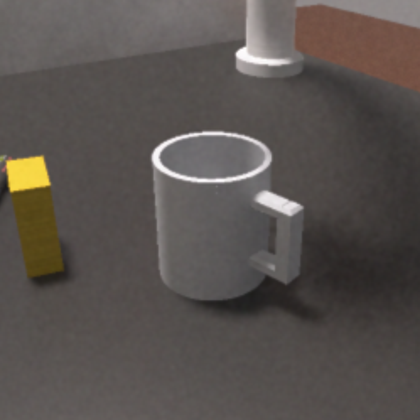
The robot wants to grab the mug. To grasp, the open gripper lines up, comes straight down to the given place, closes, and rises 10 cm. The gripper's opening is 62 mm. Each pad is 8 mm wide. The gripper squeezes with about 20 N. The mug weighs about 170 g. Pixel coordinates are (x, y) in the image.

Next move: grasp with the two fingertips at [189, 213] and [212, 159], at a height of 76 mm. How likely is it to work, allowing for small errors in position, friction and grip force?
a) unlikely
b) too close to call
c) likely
b
